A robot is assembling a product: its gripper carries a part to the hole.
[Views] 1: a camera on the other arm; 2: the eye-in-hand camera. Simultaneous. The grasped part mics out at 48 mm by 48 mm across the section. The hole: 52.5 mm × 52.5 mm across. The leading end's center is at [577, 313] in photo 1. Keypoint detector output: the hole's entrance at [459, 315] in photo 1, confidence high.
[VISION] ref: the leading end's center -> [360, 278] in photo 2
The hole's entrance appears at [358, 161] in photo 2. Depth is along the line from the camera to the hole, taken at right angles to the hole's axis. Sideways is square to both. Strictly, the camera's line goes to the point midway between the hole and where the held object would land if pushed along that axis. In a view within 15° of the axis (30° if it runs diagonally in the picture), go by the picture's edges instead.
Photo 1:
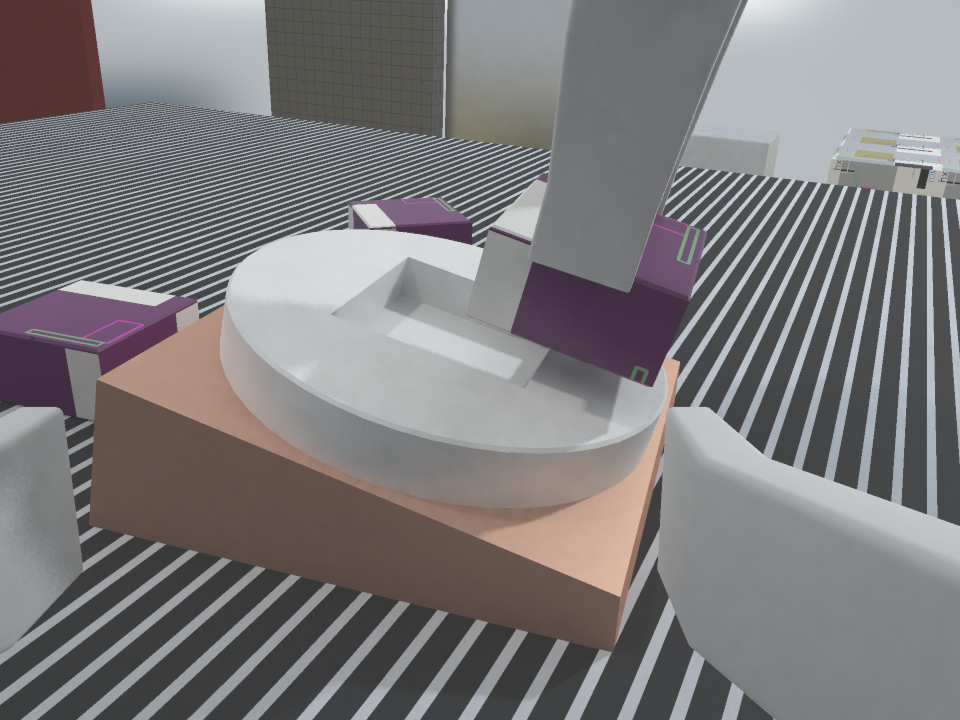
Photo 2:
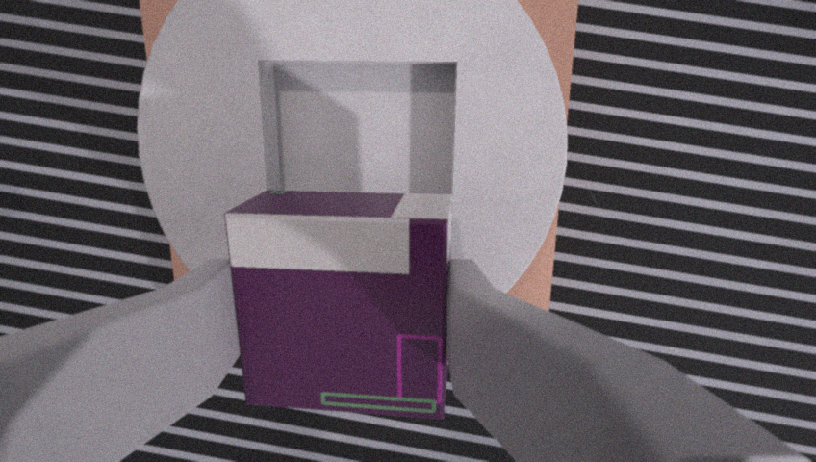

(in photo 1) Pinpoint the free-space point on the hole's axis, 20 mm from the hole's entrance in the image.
[477, 247]

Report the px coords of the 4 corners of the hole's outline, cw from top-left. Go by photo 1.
[330, 314], [408, 256], [570, 315], [525, 388]

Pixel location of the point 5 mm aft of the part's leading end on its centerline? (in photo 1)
[583, 297]

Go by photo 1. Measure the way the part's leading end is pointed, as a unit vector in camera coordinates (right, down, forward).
[-0.25, 0.82, 0.51]

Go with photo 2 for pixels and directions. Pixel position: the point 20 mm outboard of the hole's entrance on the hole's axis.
[345, 172]

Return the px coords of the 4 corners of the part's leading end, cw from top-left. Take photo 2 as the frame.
[271, 192], [448, 197], [445, 359], [284, 349]

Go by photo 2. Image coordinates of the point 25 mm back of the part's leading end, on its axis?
[337, 321]

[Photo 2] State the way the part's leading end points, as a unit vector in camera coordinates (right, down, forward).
[0.12, -0.29, 0.95]

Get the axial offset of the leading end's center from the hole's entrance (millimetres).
11.4 mm

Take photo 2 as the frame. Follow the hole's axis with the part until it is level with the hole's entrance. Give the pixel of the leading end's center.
[366, 264]

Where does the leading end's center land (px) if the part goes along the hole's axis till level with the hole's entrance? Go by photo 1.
[564, 350]

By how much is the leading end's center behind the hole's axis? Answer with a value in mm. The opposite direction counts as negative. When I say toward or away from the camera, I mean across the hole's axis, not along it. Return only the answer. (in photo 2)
+24.9

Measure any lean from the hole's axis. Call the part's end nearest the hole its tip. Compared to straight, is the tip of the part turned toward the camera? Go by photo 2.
Yes

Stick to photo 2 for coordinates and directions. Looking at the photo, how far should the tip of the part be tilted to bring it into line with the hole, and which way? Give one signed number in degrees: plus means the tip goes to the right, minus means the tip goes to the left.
-2.6°

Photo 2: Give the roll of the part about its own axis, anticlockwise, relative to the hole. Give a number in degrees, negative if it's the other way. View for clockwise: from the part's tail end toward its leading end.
+0.6

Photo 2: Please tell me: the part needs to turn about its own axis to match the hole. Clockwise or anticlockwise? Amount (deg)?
clockwise, 0.6°
